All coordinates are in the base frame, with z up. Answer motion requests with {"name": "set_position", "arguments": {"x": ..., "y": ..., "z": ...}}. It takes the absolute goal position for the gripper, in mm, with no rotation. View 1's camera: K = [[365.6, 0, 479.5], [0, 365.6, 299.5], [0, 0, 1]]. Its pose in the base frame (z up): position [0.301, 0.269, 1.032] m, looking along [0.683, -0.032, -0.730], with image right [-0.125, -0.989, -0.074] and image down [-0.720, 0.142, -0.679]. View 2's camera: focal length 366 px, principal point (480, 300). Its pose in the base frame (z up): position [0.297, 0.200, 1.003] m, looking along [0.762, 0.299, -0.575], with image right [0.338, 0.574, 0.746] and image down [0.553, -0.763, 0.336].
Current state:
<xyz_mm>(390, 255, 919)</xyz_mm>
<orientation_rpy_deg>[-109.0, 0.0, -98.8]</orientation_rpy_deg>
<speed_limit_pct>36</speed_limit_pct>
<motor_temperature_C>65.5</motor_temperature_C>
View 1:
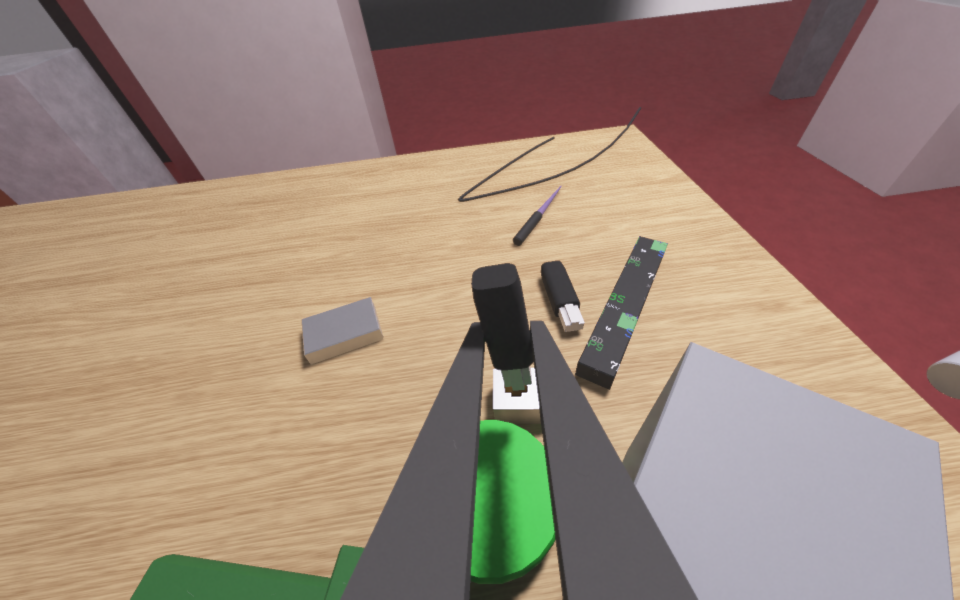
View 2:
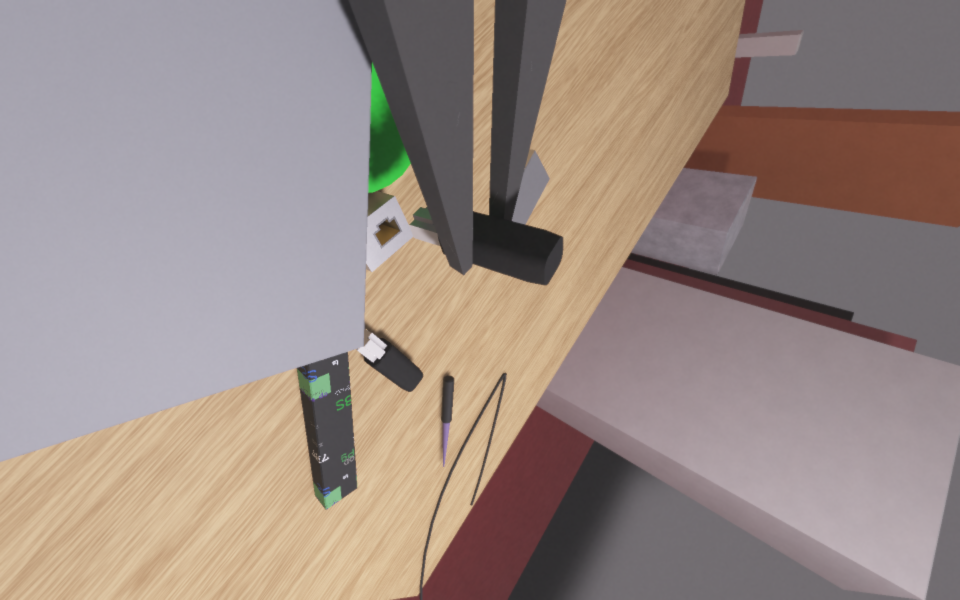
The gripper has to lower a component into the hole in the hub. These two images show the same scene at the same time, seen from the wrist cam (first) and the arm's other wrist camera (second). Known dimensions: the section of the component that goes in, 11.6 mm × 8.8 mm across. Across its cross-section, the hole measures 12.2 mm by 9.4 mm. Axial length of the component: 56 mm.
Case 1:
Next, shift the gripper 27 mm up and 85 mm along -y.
{"name": "set_position", "arguments": {"x": 390, "y": 170, "z": 946}}

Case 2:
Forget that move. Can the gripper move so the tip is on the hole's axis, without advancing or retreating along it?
{"name": "set_position", "arguments": {"x": 405, "y": 253, "z": 919}}
